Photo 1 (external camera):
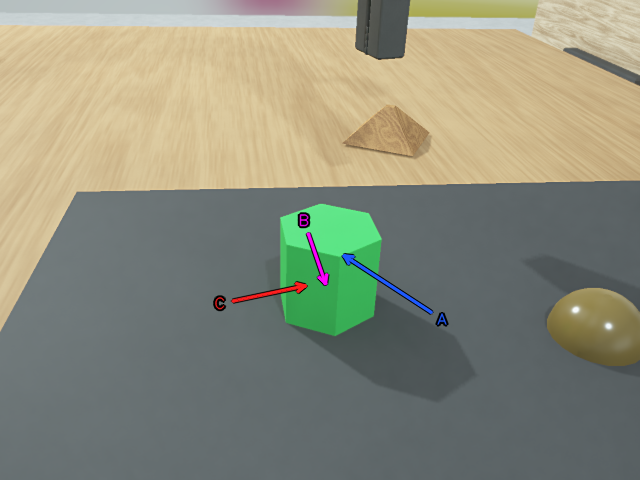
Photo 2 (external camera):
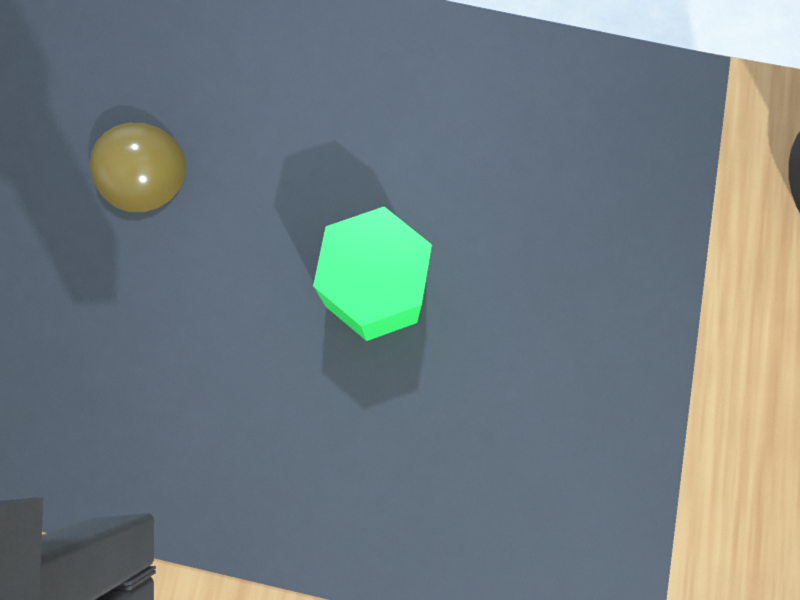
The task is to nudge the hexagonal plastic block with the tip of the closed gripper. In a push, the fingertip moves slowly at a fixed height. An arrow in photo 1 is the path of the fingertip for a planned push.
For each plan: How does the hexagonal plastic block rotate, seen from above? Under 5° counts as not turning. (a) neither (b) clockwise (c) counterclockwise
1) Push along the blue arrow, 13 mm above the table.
c
